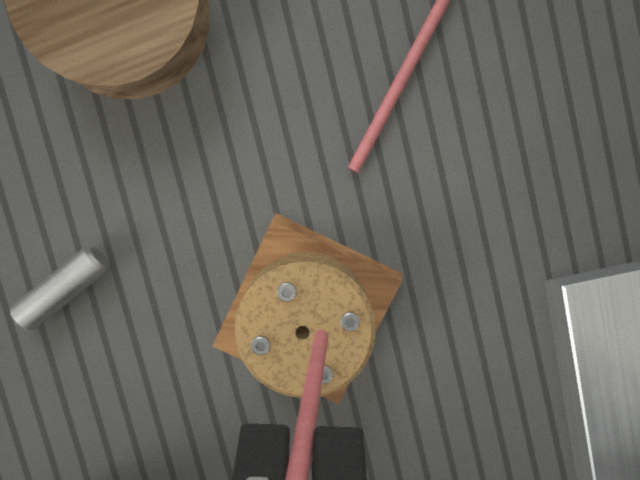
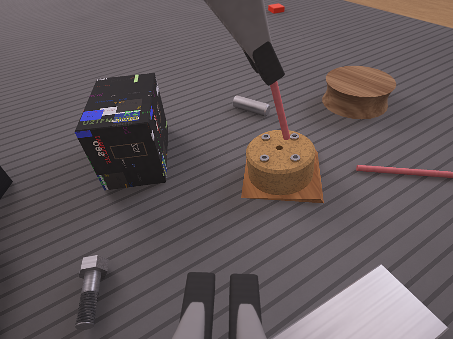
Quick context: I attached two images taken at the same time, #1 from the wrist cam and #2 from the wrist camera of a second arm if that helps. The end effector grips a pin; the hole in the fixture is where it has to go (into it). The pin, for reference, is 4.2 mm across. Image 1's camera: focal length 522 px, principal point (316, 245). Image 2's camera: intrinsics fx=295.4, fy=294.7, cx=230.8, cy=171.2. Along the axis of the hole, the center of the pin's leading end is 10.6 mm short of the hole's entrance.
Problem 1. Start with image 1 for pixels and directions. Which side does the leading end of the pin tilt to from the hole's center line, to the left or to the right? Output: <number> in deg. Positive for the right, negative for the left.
5
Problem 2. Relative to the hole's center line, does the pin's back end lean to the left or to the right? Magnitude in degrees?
5° left
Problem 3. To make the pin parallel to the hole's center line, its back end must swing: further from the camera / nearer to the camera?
nearer
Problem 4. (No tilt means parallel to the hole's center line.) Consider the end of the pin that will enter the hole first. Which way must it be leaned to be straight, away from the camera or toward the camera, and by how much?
Away from the camera, 10°
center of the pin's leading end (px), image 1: (321, 335)
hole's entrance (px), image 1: (302, 332)
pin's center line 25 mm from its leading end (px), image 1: (313, 384)
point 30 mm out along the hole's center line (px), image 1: (300, 369)
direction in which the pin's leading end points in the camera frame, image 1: [0.09, -0.31, 0.95]
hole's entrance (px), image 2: (279, 147)
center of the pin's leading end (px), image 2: (286, 137)
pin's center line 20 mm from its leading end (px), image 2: (280, 109)
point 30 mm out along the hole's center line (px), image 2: (278, 106)
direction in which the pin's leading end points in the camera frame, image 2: [0.31, 0.72, 0.62]
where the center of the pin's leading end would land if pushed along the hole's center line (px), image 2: (286, 151)
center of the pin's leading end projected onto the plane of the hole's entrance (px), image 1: (320, 325)
